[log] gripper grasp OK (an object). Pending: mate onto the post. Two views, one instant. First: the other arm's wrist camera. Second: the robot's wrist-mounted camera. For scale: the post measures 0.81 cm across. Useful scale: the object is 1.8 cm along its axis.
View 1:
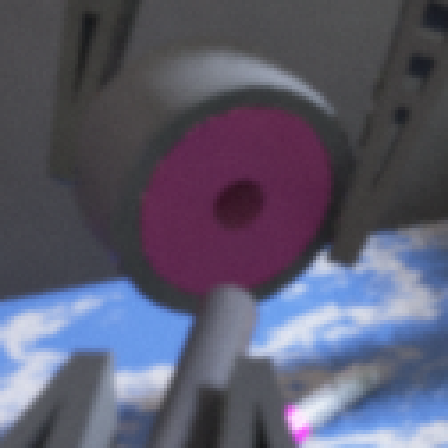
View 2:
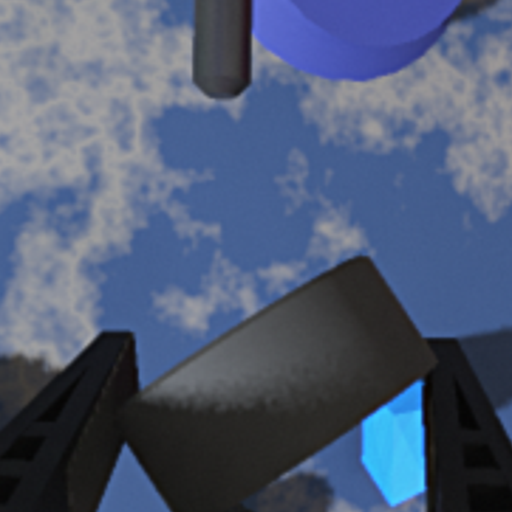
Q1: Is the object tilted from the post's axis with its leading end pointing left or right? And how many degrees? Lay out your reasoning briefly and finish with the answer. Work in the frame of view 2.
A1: Leading end at (241, 334)
10 mm back along its center line: (281, 394)
If it were straight, that would be at (239, 406)
The difference has a component of 41.2 px right
At about 7.34 px/mm, that's 41.2 / 7.34 = 5.6 mm
Its back end leans asin(5.6 / 10) = 34° that way, so its leading end points left
Answer: left, 34 deg

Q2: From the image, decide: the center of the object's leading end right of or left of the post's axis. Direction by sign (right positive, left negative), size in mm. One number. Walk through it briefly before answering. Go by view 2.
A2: Leading end at (241, 334), post at (221, 96)
Gap along the axis ≈ 33.1 mm
Pushed straight on, it lands at (247, 96)
Its miss has a component of 26.1 px right
Scale that way ≈ 7.3 px/mm
Offset = 26.1 / 7.3 = 3.6 mm
Answer: 3.6
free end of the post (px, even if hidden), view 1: (230, 307)
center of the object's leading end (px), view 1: (239, 205)
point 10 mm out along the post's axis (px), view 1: (240, 275)
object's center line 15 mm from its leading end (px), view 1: (199, 163)
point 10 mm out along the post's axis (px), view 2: (219, 167)
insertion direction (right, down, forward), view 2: [0.02, -1.00, 0.04]
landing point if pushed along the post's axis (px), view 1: (203, 299)

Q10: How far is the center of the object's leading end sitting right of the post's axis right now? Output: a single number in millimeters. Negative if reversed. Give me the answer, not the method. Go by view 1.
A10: -3.6
